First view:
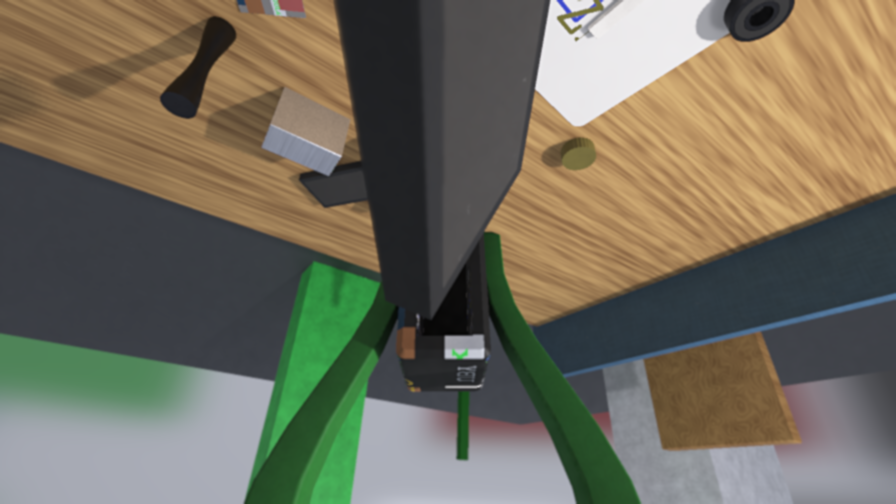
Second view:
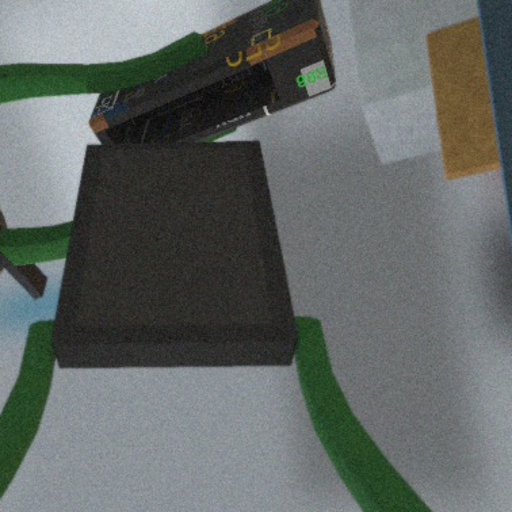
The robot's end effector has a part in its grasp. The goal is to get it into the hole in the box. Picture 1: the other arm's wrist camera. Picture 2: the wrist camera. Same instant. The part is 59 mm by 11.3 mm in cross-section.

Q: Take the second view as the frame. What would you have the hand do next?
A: Swing the part's back end 7° to the left and 4° away from the viewer, pivoting on its tip. Twist it 26° anticlockwise, as seen from its back end. Shift the part 3 mm to the right and 8 mm toward the viewer. Then slide it straight in.
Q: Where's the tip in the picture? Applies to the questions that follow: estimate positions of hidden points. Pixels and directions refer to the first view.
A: x=463, y=228
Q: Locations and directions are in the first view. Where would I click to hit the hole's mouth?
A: x=445, y=238
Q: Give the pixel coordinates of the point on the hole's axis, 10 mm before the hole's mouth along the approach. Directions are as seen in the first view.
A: x=445, y=217
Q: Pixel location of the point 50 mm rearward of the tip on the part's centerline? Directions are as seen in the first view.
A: x=475, y=19
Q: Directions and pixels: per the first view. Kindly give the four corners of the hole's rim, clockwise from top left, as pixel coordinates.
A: x=424, y=165, x=466, y=165, x=473, y=335, x=416, y=335
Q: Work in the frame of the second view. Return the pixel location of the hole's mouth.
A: x=188, y=115
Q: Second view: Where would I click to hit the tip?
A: x=173, y=155
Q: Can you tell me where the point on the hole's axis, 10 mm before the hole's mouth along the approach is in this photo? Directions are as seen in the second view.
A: x=185, y=131
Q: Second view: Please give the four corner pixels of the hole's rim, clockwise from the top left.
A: x=104, y=130, x=265, y=60, x=280, y=100, x=124, y=161
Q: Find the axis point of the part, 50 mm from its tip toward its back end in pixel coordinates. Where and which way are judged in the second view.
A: x=173, y=249
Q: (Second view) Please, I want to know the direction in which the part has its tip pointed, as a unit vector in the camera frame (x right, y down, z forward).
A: [0.01, -0.76, 0.65]
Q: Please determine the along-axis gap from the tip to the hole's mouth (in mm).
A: 14 mm
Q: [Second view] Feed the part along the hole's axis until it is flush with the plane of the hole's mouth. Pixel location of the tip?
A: x=177, y=134
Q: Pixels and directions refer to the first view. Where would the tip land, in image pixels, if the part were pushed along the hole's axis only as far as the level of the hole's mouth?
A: x=462, y=257
